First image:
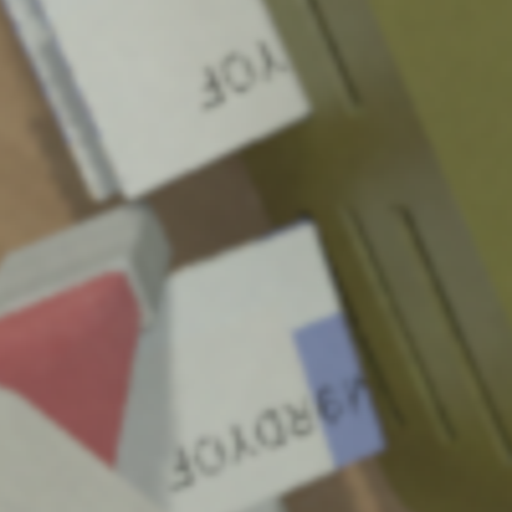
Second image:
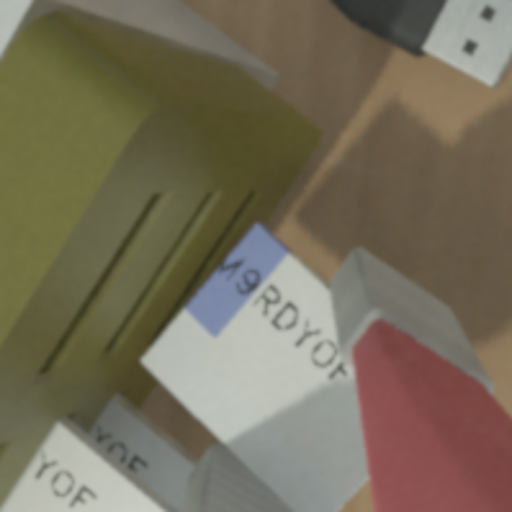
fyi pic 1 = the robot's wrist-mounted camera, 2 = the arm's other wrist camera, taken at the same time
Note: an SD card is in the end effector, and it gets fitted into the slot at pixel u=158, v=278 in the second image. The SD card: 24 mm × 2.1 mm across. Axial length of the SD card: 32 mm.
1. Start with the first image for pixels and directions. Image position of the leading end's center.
(345, 334)

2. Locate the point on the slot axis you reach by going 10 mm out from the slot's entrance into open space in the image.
(312, 375)

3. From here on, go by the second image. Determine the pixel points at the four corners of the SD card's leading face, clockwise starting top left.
(256, 222), (261, 222), (146, 358), (139, 360)

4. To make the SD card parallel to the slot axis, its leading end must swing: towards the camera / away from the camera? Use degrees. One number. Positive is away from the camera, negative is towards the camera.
1

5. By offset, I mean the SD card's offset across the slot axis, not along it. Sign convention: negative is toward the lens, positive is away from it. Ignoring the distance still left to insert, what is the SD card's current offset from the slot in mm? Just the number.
6.4

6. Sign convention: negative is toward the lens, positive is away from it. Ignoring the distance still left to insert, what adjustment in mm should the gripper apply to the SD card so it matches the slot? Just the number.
-6.4

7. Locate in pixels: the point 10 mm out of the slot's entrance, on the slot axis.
(221, 328)

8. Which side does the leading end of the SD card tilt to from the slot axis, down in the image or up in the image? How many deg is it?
Up, 5°

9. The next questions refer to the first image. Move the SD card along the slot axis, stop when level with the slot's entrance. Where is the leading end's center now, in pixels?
(372, 320)

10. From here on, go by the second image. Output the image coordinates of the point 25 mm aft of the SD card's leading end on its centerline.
(340, 426)

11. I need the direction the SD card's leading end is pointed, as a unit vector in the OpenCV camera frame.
[-0.73, -0.67, 0.11]

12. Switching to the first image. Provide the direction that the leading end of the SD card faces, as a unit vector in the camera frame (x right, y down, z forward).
[0.89, -0.33, 0.31]

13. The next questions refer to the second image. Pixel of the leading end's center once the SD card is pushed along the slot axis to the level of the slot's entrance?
(180, 276)

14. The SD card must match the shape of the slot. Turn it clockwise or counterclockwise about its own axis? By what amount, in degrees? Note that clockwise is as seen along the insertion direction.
Counterclockwise, 4°

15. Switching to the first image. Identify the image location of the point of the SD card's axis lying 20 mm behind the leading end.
(164, 409)

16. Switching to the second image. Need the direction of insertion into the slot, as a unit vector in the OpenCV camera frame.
[-0.79, -0.60, 0.12]

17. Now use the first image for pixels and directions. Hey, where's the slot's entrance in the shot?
(399, 328)

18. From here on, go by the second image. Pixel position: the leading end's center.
(200, 292)
